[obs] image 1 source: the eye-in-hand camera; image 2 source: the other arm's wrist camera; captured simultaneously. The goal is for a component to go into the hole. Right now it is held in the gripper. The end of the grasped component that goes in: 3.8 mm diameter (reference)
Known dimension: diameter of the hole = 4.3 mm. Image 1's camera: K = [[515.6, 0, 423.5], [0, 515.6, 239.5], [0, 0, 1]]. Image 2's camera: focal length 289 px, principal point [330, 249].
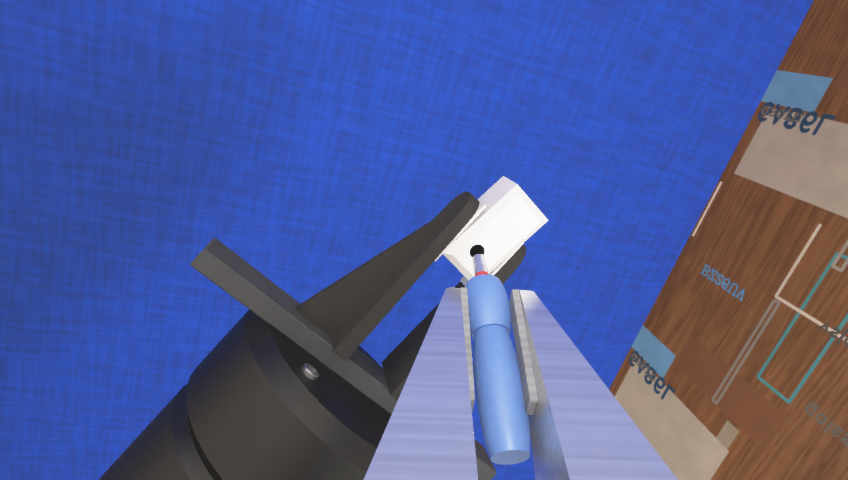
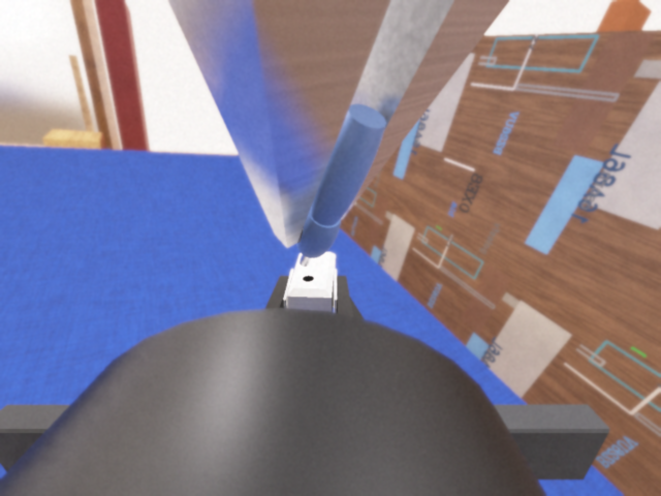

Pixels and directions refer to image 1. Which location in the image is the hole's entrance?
[477, 251]

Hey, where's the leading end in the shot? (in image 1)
[478, 258]

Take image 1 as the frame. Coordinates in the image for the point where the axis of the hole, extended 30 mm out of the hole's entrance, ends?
[506, 290]

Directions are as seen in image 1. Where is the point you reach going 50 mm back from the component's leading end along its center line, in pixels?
[507, 437]

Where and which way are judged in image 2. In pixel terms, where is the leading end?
[304, 262]

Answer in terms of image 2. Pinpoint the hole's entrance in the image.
[308, 278]

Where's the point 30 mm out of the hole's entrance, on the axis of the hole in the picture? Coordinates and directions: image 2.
[304, 196]

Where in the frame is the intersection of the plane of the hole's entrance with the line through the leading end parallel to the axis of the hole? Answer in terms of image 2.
[305, 279]

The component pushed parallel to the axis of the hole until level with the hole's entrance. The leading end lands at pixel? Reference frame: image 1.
[473, 250]

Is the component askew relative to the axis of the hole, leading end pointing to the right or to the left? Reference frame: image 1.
Right

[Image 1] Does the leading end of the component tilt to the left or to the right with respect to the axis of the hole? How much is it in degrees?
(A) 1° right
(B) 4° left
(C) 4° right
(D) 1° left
C

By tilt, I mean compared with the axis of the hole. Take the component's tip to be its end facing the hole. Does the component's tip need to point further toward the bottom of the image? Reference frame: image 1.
Yes

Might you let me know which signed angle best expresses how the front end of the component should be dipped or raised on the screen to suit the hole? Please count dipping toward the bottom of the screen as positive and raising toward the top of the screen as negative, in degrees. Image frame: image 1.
+30°

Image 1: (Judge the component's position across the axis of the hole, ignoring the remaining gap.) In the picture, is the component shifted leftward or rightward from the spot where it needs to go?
It's shifted leftward.

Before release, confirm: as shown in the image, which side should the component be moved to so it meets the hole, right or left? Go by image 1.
Right

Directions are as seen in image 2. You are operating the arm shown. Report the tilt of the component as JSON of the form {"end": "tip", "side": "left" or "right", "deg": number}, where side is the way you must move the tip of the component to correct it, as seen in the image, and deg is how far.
{"end": "tip", "side": "right", "deg": 15}

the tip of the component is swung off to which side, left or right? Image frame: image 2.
left
